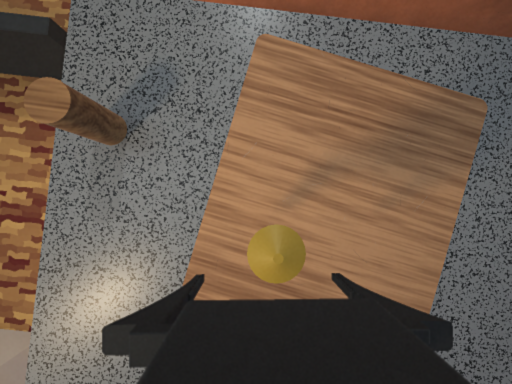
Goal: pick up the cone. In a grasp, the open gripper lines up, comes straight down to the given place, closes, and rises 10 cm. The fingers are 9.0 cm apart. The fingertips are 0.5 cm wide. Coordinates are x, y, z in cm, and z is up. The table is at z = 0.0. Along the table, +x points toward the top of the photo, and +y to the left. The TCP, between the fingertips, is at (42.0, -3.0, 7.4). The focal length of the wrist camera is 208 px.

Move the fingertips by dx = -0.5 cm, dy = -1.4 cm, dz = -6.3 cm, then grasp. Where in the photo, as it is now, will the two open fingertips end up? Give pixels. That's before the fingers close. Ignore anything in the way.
(233, 258) and (322, 257)

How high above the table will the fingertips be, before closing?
1.1 cm

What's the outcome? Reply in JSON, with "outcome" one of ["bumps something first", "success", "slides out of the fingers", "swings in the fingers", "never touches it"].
{"outcome": "slides out of the fingers"}

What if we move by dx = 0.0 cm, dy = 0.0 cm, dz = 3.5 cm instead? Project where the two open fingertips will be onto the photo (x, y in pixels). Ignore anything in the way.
(189, 303) and (355, 301)

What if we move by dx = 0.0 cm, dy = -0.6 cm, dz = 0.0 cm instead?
(213, 277) and (340, 276)

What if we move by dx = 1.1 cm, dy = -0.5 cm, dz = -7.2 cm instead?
(225, 240) and (310, 239)

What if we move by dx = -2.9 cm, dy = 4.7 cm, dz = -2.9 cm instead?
(156, 298) and (262, 297)

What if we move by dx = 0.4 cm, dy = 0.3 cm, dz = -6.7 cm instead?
(217, 247) and (304, 246)

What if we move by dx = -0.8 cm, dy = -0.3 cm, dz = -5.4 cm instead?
(221, 263) and (314, 262)
